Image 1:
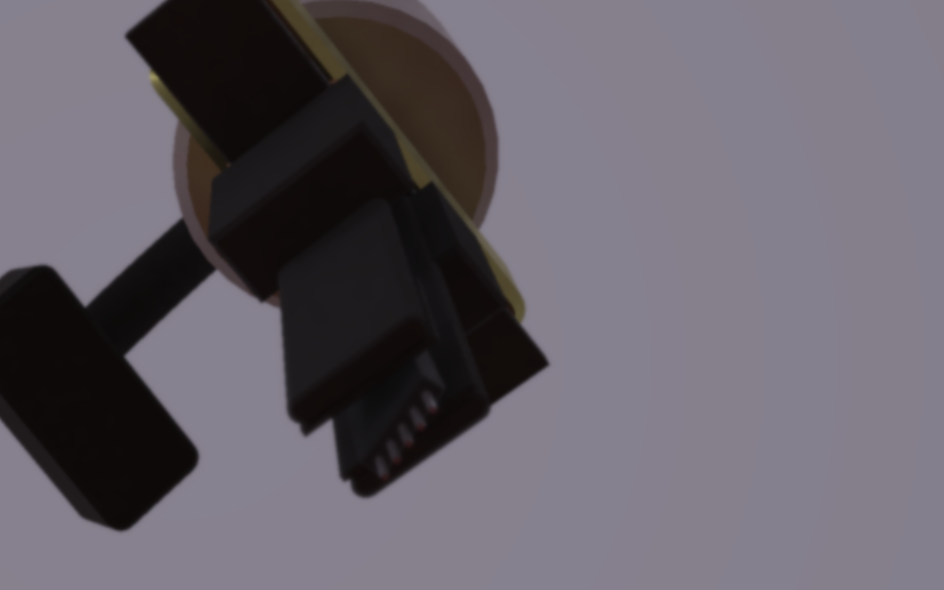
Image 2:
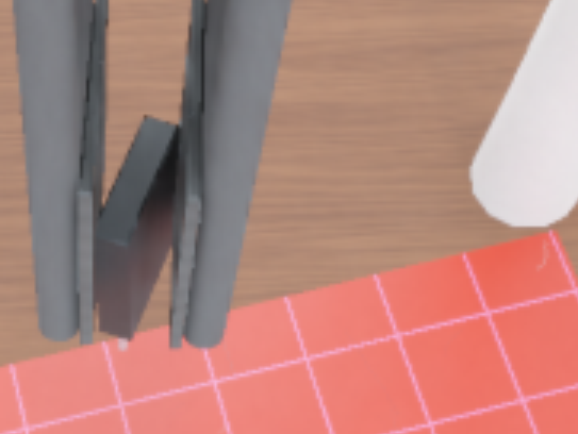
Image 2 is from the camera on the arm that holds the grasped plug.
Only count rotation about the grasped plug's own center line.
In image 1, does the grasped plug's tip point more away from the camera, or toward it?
Toward
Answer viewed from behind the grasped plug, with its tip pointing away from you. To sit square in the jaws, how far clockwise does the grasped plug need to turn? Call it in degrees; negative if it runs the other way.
-18
